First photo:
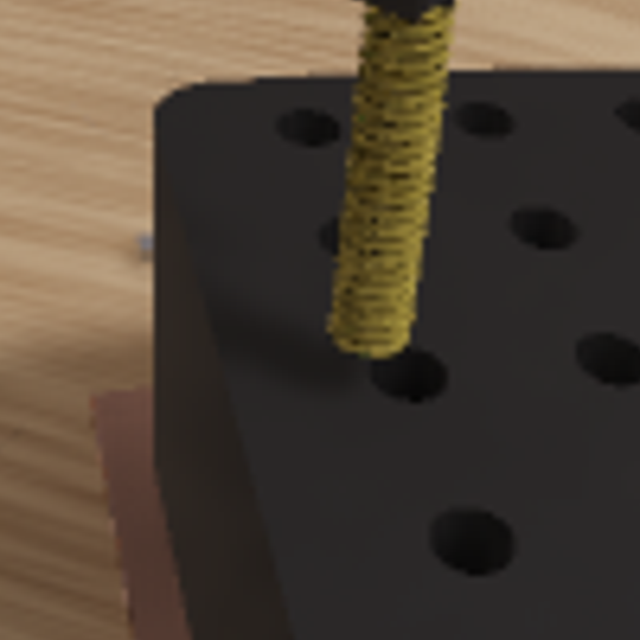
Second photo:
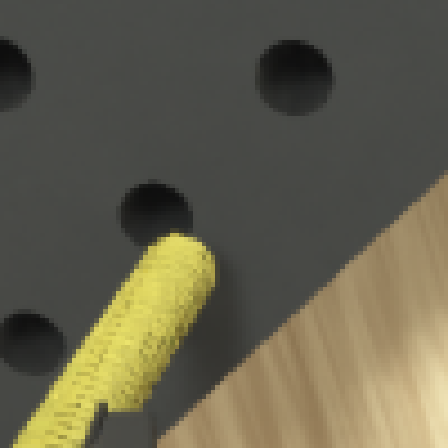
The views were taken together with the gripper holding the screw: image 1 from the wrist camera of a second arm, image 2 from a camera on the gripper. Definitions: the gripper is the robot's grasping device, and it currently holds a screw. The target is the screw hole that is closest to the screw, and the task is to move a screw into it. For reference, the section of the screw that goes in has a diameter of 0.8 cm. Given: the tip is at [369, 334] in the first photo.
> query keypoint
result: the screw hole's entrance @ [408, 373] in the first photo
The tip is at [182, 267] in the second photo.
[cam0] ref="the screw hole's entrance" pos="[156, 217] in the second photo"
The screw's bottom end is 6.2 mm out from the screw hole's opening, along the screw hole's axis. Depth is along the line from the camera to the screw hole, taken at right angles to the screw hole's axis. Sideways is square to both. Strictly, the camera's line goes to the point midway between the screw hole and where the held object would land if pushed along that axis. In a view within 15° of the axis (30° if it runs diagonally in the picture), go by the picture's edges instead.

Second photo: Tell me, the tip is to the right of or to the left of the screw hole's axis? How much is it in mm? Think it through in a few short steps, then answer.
Tip at [182, 267], screw hole at [156, 217]
Gap along the axis ≈ 6.2 mm
Pushed straight in, it lands at [193, 244]
Its miss has a component of 45.4 px to the right
Scale that way ≈ 9.19 px/mm
Offset = 45.4 / 9.19 = 4.9 mm
So: right, 4.9 mm
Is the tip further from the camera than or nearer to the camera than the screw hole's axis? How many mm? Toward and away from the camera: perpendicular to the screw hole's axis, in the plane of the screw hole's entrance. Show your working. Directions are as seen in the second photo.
The second photo: tip at [182, 267], screw hole at [156, 217]
The first photo: tip at [369, 334], screw hole at [408, 373]
Let g be the gap along the axis, d the offset away from the second photo's camera, and s the offset to the right in the second photo
s ≈ 4.9 mm
In the second photo it looks 3.3 mm out along the axis: 0.43 g + 0.9 d - 0.03 s = 3.3
In the first photo it looks 3.1 mm out along the axis: 0.75 g + 0.53 d - 0.4 s = 3.1
Solving: g = 6.1 mm, d = 0.9 mm
So: further, 0.9 mm
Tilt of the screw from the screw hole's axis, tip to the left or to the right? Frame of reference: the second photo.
right
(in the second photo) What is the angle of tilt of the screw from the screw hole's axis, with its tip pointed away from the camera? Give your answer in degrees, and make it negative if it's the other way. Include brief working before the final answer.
Tip at [182, 267]
30 mm back along its center line: [91, 408]
If it were straight, that would be at [118, 398]
The difference has a component of 22.8 px further from the camera
At about 9.27 px/mm, that's 22.8 / 9.27 = 2.5 mm
Its tail end leans asin(2.5 / 30) = 5° that way, so its tip points nearer to the camera
So: -5
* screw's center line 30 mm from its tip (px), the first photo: [404, 56]
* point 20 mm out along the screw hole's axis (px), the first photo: [434, 216]
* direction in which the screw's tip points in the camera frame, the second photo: [0.16, -0.51, 0.85]
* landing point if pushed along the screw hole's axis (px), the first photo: [362, 381]
